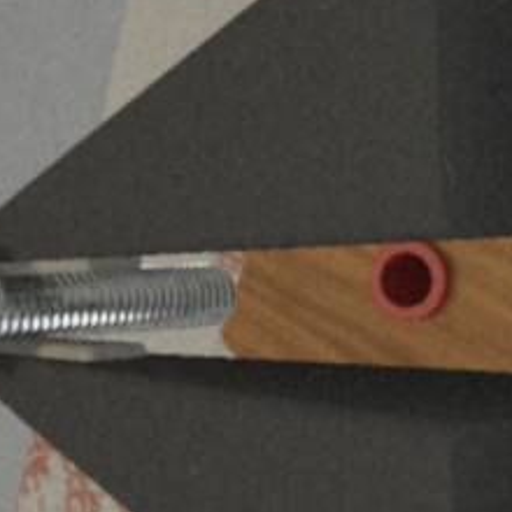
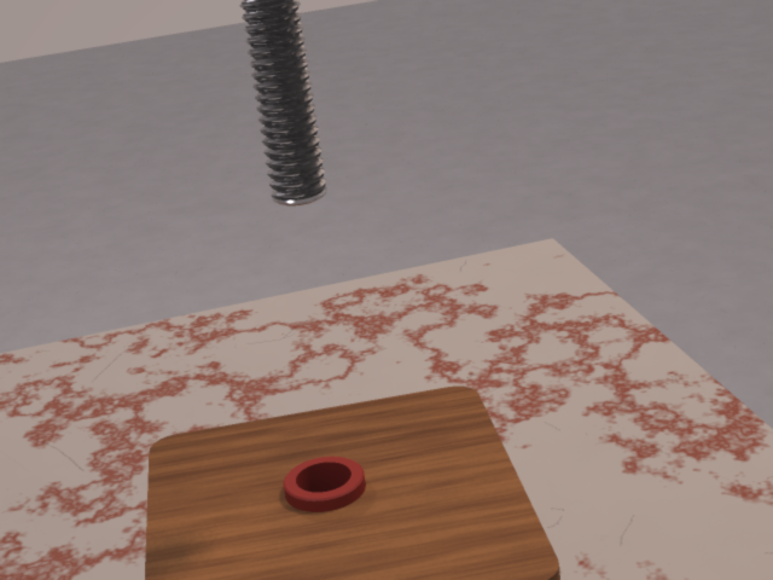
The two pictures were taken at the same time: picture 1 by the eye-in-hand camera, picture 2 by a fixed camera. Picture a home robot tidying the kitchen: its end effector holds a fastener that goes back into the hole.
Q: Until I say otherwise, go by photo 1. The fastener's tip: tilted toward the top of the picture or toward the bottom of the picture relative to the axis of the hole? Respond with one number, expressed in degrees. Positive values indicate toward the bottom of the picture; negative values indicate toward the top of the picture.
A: 1

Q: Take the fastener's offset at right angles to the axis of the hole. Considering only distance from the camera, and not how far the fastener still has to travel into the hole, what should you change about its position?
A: Move it closer to the camera

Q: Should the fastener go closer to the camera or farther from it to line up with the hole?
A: Closer

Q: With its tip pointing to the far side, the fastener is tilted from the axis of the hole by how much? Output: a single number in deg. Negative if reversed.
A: 1

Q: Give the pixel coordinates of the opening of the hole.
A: (405, 280)

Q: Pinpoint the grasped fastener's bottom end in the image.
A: (212, 295)

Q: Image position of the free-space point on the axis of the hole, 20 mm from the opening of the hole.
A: (360, 284)

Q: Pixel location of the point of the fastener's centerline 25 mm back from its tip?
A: (128, 300)

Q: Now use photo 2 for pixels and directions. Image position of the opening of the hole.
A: (323, 476)

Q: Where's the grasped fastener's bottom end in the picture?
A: (299, 196)

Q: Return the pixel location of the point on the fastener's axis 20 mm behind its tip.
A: (285, 103)

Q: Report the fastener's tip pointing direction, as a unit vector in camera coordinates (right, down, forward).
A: [0.11, 0.90, 0.42]

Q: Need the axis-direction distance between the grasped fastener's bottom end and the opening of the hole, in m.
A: 0.0665

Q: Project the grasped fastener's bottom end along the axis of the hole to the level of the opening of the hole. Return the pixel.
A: (340, 469)

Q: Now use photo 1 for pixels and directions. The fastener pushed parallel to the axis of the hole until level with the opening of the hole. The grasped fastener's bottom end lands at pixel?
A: (387, 280)

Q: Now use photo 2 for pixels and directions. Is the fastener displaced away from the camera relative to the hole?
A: Yes

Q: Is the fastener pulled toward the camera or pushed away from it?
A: pushed
